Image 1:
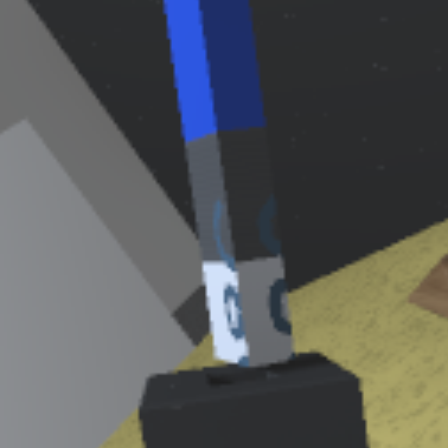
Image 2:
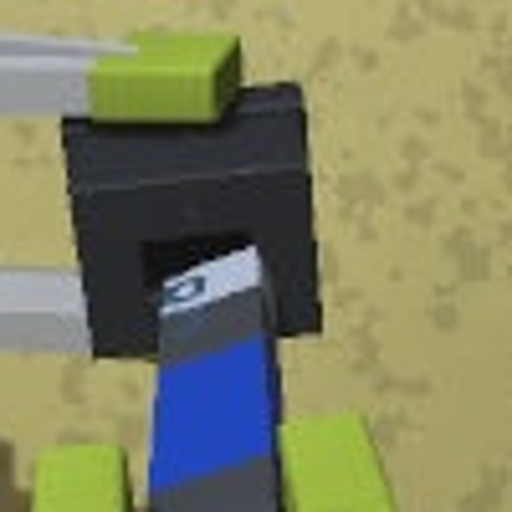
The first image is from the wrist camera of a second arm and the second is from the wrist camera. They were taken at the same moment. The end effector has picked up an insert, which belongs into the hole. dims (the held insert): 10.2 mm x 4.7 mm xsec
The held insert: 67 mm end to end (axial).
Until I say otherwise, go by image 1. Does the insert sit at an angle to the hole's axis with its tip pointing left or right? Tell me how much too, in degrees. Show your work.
Tip at (254, 358)
30 mm back along its center line: (211, 48)
If it were straight, that would be at (209, 51)
The difference has a component of 2.2 px right
At about 10.53 px/mm, that's 2.2 / 10.53 = 0.2 mm
Its tail end leans asin(0.2 / 30) = 0° that way
=> 0°
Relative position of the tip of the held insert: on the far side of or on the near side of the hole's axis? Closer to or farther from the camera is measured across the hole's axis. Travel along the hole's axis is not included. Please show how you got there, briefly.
Image 1: tip at (254, 358), hole at (240, 374)
Image 2: tip at (218, 282), hole at (198, 264)
Let g be the gap along the axis, d the offset away from image 1's camera, and s the offset to the right in image 1
s ≈ 1.6 mm
In image 1 it looks 1.5 mm out along the axis: 0.99 g + 0.12 d = 1.5
In image 2 it looks 1.8 mm across the axis (right is positive): 1.0 d - 0.04 s = 1.8
Solving: g = 1.3 mm, d = 1.9 mm
=> far side
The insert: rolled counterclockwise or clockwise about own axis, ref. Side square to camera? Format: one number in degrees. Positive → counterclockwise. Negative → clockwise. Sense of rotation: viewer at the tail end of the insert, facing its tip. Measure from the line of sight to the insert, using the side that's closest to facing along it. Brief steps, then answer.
Across its tip, its midline runs from (231, 362) to (275, 354)
Square to the camera, that would run from (230, 361) to (277, 355)
So it's rolled about 19° counterclockwise
=> 19
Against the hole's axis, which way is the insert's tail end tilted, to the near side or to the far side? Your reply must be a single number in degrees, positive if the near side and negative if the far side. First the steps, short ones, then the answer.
If it were straight, the insert would be seen about 84° from end-on
It's seen about 81° from end-on
Its tail end leans 84 - 81 = 3° to the near side, so its tip points to the far side
=> 3
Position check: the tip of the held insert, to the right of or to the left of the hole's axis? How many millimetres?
1.6 mm right
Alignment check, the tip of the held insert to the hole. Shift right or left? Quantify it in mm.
1.6 mm left
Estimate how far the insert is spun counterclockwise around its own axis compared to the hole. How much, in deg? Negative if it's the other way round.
16
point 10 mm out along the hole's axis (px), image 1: (225, 274)
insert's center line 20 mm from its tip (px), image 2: (219, 366)
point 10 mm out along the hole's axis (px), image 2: (202, 302)
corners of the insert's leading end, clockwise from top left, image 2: (164, 279), (256, 245), (272, 285), (181, 318)
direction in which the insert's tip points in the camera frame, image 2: [0.00, -0.41, 0.91]
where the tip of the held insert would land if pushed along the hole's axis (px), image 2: (217, 277)
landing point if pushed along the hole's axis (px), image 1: (255, 370)
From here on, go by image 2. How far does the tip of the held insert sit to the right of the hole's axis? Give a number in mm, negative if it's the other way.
1.8
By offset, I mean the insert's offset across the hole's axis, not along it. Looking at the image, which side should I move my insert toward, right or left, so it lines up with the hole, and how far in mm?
Left, 1.8 mm
